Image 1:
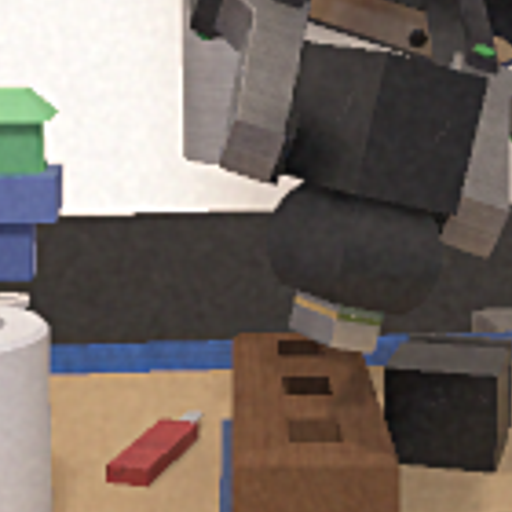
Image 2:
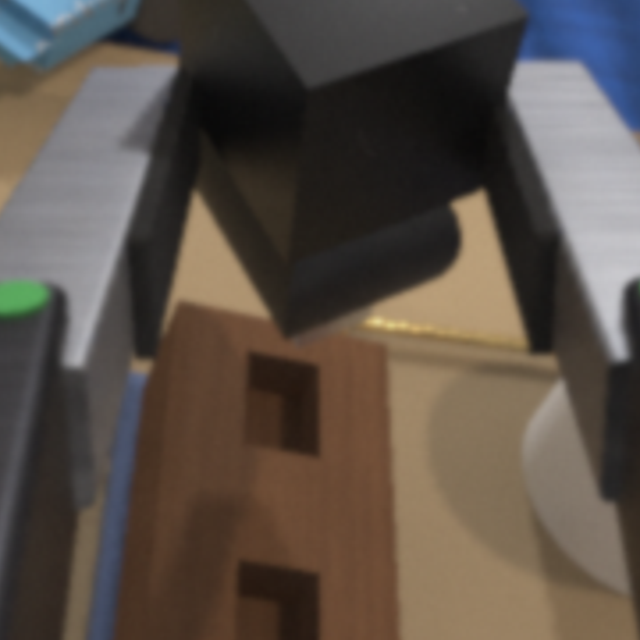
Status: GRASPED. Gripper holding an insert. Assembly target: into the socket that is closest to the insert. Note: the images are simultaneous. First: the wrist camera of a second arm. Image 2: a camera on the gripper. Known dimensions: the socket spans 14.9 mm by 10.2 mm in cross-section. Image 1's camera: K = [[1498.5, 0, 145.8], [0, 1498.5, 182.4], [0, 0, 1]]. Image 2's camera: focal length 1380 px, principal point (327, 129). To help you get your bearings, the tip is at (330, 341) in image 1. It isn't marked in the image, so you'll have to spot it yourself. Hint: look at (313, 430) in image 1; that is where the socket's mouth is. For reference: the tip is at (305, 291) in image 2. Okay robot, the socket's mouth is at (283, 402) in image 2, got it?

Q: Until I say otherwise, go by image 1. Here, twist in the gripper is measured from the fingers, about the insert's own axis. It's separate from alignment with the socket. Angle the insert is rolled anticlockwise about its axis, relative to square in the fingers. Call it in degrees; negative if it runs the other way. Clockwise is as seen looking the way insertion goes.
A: 27.9

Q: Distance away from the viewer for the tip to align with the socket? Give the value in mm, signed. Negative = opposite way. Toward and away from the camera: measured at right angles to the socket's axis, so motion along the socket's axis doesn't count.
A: 3.0

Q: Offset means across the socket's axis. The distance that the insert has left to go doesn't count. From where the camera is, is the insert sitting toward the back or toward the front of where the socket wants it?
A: front

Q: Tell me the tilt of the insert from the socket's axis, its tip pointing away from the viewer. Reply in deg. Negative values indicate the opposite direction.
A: -7.0

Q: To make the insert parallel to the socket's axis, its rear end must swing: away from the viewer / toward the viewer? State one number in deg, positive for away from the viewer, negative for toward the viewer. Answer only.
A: -7.0

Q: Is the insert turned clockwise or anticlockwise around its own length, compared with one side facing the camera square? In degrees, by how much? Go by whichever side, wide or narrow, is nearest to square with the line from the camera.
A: 35.4° anticlockwise

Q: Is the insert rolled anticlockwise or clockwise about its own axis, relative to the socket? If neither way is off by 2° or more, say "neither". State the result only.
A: Anticlockwise

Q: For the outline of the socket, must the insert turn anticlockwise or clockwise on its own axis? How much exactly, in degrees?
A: 29.4° clockwise

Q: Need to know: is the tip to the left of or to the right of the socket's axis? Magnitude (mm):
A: 3.1 mm right

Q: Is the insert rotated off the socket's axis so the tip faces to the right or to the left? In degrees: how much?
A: 12.8° left

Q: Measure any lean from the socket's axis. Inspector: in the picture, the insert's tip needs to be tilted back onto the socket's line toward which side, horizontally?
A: Right
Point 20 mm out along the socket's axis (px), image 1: (314, 328)
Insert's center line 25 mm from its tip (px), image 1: (360, 212)
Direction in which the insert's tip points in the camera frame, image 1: [-0.22, 0.97, 0.05]
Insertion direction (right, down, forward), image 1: [0.01, 0.99, 0.14]
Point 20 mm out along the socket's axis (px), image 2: (332, 307)
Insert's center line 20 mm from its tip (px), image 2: (320, 189)
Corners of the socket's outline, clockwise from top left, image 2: (248, 350), (320, 364), (320, 458), (243, 443)
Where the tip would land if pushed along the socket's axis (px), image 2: (262, 379)
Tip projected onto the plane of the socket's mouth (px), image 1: (329, 435)

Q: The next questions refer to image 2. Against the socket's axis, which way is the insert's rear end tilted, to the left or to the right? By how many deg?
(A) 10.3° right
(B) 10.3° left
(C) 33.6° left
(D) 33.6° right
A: B

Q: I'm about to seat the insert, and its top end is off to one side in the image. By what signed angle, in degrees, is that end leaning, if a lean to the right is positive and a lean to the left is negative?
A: -10.3°
